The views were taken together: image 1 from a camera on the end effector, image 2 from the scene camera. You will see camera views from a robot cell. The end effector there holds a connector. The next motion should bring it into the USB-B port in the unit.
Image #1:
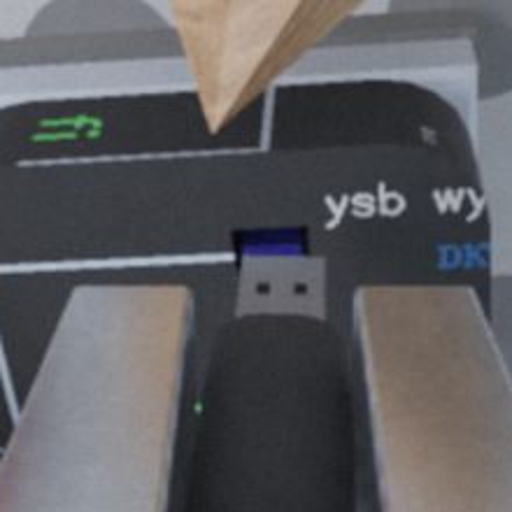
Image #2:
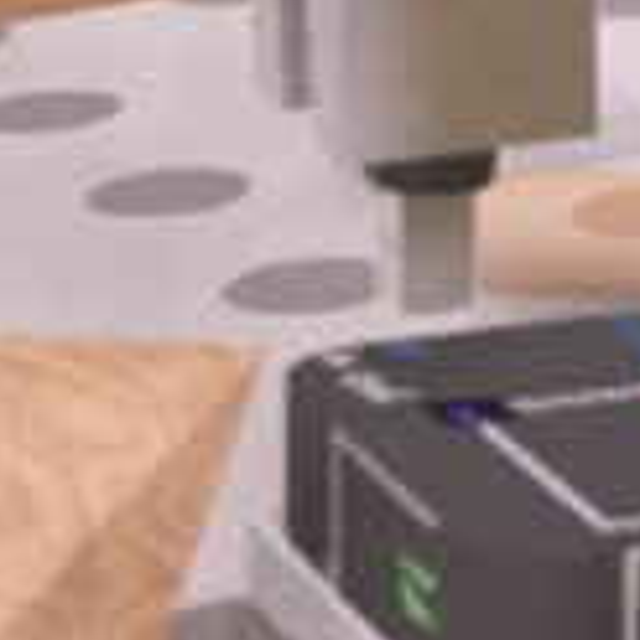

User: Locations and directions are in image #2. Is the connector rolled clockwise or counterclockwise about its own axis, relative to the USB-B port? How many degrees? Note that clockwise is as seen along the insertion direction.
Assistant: Clockwise, 5°
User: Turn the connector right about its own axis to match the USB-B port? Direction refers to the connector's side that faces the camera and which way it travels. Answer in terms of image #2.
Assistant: Yes
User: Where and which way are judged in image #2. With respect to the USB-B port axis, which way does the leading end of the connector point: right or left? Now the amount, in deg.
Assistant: 0°
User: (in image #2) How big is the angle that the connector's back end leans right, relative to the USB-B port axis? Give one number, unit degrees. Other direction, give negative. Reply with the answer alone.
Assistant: 0
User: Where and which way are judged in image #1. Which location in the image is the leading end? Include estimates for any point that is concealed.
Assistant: (283, 285)
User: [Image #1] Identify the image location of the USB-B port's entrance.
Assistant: (272, 257)
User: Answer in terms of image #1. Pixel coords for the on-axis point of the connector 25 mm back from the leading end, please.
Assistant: (273, 465)
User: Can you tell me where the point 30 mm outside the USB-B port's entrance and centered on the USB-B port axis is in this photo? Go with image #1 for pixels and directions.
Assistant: (257, 449)
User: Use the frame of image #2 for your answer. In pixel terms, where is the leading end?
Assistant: (426, 301)
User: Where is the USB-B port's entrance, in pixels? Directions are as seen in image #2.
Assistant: (471, 411)
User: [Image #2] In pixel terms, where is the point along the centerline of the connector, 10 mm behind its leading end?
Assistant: (428, 199)
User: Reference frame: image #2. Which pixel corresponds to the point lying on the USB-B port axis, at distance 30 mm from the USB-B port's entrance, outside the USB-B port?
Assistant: (475, 107)
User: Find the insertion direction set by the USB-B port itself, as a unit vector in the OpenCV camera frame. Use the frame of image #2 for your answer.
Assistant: [-0.06, 0.97, 0.23]
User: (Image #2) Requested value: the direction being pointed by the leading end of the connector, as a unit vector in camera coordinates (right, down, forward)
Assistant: [-0.07, 0.97, 0.23]
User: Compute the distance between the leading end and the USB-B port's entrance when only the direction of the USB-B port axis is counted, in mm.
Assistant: 11 mm
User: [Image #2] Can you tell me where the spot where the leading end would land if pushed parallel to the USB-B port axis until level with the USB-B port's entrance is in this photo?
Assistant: (425, 410)
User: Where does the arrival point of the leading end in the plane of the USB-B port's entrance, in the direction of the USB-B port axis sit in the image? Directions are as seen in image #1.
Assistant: (287, 227)
